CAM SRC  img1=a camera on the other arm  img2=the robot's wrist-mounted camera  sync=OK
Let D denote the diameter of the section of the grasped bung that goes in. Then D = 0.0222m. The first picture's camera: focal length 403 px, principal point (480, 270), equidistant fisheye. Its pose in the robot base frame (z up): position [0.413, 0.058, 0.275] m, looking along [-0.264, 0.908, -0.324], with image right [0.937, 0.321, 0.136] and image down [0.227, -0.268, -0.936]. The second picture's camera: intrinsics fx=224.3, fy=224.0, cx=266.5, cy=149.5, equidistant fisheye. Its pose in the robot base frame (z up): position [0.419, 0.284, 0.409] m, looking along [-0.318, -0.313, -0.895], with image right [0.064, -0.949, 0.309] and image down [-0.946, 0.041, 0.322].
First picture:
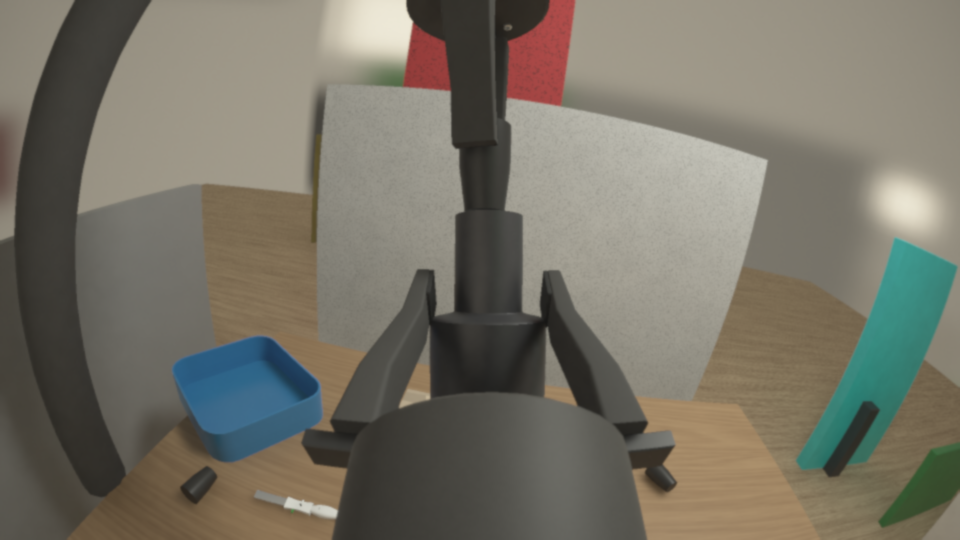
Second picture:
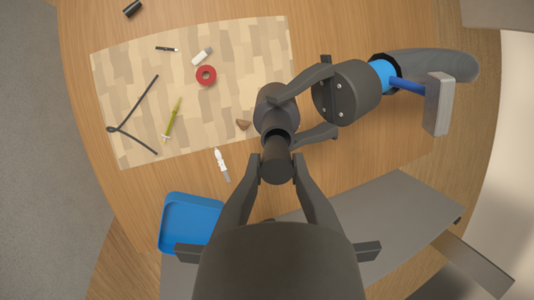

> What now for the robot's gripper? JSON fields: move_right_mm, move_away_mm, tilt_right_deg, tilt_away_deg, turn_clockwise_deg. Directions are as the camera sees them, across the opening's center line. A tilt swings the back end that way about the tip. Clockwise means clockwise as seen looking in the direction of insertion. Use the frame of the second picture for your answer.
{"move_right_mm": 1.4, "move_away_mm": -2.1, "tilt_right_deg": 0, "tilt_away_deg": 0, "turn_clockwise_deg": 0}
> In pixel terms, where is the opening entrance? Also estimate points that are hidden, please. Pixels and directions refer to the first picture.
(489, 216)
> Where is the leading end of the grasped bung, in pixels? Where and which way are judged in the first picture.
(484, 211)
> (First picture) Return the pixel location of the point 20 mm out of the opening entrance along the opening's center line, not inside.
(489, 170)
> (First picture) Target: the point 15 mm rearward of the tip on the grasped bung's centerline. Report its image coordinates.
(484, 177)
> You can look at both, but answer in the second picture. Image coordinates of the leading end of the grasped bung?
(276, 144)
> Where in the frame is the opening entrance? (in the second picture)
(277, 140)
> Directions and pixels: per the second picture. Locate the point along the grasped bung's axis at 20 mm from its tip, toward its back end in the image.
(276, 157)
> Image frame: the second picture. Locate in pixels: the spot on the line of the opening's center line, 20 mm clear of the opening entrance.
(278, 153)
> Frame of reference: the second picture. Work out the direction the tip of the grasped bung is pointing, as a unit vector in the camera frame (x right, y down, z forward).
[0.02, -0.53, 0.85]
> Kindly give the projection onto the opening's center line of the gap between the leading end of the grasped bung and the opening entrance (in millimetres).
2
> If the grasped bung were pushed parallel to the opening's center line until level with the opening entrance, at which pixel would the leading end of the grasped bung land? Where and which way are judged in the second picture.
(276, 142)
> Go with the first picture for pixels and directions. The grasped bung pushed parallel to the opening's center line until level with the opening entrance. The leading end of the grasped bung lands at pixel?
(484, 216)
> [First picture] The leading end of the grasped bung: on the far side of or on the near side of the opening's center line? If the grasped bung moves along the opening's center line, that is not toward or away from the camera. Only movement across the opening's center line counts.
Far side
